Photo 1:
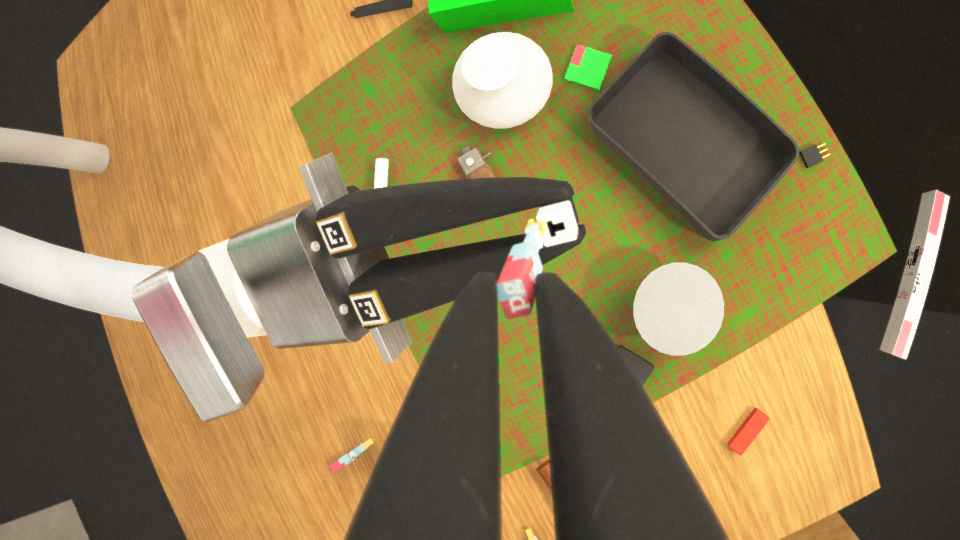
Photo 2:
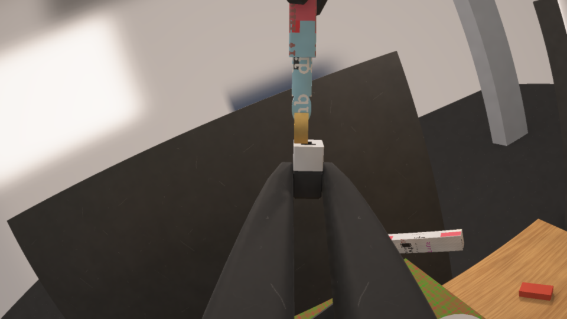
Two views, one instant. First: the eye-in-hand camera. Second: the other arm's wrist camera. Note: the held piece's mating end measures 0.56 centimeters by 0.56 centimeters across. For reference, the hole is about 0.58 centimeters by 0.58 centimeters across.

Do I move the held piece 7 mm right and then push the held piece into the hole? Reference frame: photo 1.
Yes. It's already straight, so go ahead.
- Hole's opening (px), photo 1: (556, 227)
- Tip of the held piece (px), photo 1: (538, 224)
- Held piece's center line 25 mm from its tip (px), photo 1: (530, 247)
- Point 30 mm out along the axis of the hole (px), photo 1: (550, 256)
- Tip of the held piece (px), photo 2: (300, 142)
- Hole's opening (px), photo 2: (308, 143)
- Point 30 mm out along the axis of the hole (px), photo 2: (309, 72)
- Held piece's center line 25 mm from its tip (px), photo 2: (301, 80)
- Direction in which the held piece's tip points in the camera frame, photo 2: [-0.01, 0.96, 0.29]
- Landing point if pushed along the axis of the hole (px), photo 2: (300, 146)
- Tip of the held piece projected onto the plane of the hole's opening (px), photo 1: (538, 223)
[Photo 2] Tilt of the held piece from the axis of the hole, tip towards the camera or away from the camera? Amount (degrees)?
0°
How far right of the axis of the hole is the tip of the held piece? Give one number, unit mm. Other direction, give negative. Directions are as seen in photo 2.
-3
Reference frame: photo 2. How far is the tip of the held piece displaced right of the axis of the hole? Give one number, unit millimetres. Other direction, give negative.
-3
